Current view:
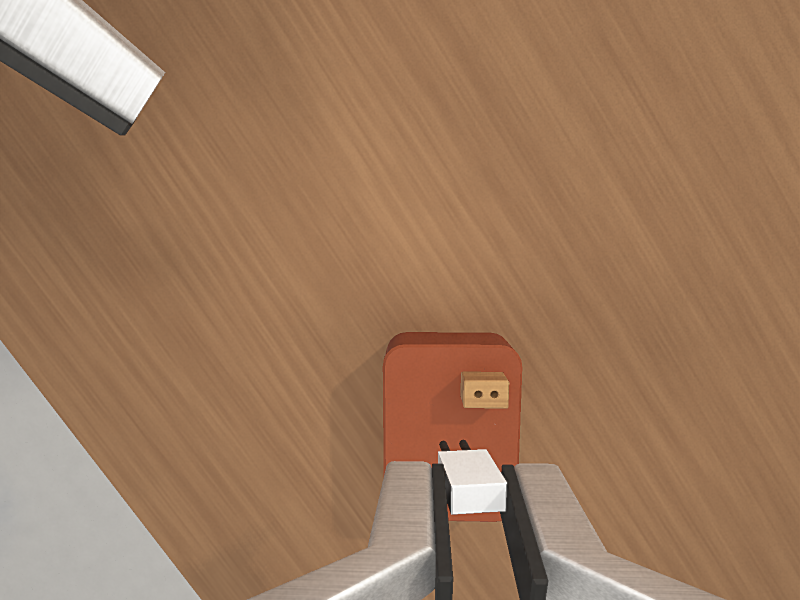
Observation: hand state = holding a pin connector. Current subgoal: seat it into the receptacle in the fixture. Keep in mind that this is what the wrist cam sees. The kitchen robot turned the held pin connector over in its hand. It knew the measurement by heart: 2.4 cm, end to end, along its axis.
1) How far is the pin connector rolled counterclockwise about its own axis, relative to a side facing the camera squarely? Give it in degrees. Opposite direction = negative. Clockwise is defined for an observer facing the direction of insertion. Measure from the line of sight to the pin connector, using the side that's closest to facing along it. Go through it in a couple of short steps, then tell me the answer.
Across its tip, its midline runs from x=439, y=444 to x=466, y=443
Square to the camera, that would run from x=440, y=449 to x=465, y=437
So it's rolled about 25° clockwise
=> -25
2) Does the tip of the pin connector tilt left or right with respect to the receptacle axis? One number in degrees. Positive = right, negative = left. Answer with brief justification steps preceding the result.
Tip at x=453, y=443
20 mm back along its center line: x=474, y=488
If it were straight, that would be at x=461, y=489
The difference has a component of 12.6 px right
At about 4.86 px/mm, that's 12.6 / 4.86 = 2.6 mm
Its back end leans asin(2.6 / 20) = 7° that way, so its tip points left
=> -7
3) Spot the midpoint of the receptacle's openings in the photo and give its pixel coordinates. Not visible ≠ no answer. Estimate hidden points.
x=486, y=394
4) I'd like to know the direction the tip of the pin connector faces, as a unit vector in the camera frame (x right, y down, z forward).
[-0.09, -0.13, 0.99]
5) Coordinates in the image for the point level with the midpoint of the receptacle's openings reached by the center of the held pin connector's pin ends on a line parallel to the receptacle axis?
x=445, y=400
